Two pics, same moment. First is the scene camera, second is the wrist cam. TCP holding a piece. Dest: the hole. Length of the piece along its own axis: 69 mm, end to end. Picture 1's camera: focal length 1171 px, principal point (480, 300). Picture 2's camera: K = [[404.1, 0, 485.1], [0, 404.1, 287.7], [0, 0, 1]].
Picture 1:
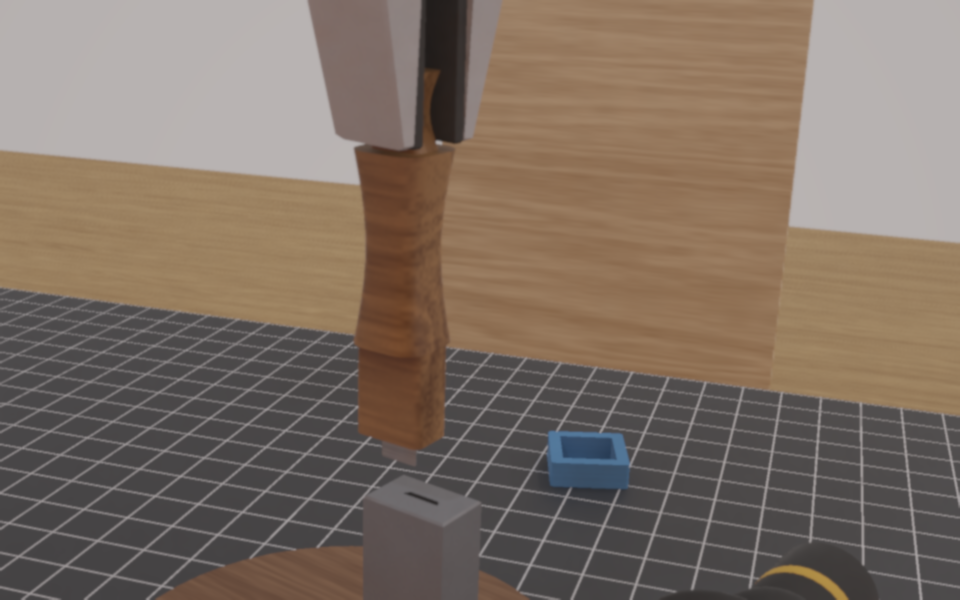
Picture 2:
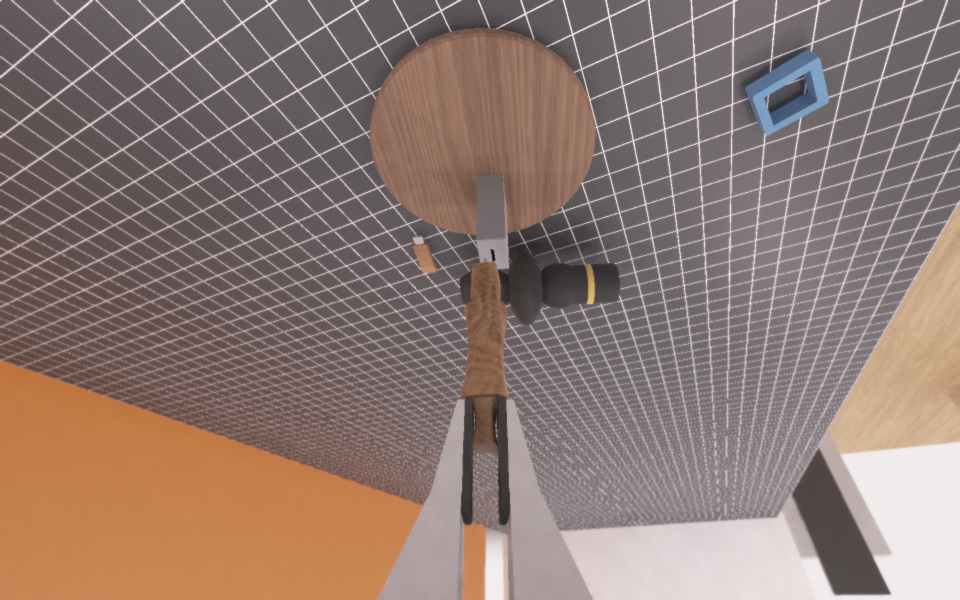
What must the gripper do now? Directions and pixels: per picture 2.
Turn the piece 2° clockwise, as seen from its back end. Move the piece 2.6 mm to the right and 3.0 mm away from the viewer. Then guide it straight in.
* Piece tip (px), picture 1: (400, 460)
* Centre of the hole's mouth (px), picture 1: (422, 498)
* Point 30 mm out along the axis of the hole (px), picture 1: (425, 341)
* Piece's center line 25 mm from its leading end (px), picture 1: (402, 327)
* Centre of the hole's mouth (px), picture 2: (493, 255)
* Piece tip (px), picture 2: (486, 264)
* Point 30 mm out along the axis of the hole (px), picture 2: (493, 317)
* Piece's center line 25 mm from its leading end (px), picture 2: (486, 317)
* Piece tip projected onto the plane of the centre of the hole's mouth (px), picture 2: (486, 250)
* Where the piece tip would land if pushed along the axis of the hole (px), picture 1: (400, 497)
